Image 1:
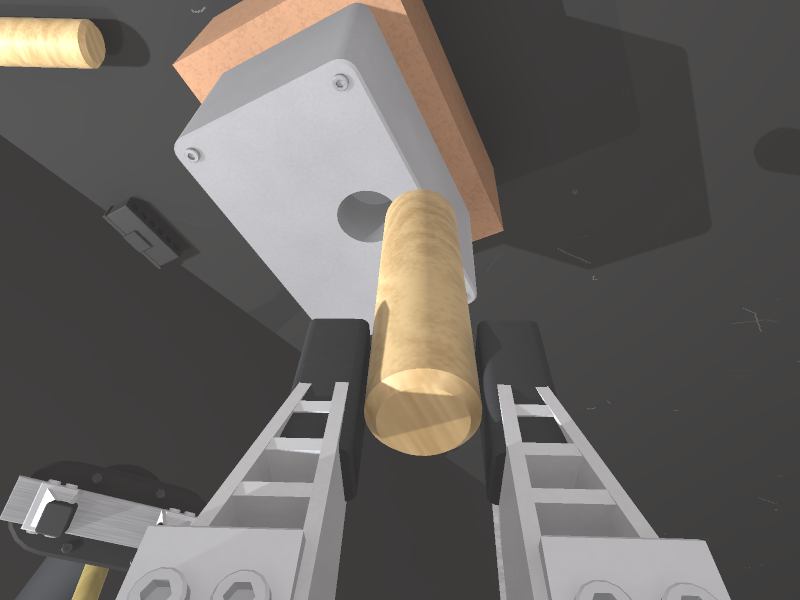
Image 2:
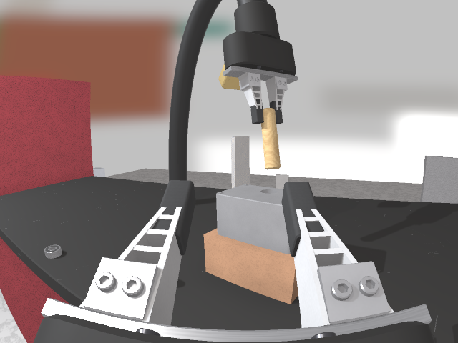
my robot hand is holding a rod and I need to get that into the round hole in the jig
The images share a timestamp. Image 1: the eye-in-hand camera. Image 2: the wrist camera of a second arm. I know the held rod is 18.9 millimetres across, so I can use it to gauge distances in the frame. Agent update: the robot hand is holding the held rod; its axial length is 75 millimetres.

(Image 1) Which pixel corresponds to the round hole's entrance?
(368, 217)
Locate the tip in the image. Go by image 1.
(420, 219)
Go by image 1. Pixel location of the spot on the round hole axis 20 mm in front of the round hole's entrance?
(362, 257)
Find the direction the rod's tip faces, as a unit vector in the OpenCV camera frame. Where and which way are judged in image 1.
[0.02, -0.54, 0.84]
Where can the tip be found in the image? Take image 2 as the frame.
(273, 169)
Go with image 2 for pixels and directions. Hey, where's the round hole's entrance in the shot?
(269, 191)
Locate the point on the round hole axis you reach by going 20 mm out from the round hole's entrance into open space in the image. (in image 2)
(269, 174)
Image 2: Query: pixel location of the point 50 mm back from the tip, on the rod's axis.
(269, 128)
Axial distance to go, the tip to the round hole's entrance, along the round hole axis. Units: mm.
22.7 mm
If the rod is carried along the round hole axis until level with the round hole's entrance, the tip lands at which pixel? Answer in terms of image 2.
(272, 187)
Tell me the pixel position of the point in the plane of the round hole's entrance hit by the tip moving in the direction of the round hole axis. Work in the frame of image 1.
(421, 175)
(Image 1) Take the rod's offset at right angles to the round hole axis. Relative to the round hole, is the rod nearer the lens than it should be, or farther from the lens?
Nearer
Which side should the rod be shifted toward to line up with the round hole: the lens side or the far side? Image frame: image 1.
the far side
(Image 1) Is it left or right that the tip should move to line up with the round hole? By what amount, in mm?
left, 15.2 mm
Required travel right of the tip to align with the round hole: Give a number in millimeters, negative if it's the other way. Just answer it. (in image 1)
-15.2
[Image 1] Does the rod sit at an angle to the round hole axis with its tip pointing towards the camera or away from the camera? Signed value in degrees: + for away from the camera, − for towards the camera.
10
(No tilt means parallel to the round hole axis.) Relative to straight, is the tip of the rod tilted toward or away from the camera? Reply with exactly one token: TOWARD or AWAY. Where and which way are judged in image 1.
AWAY
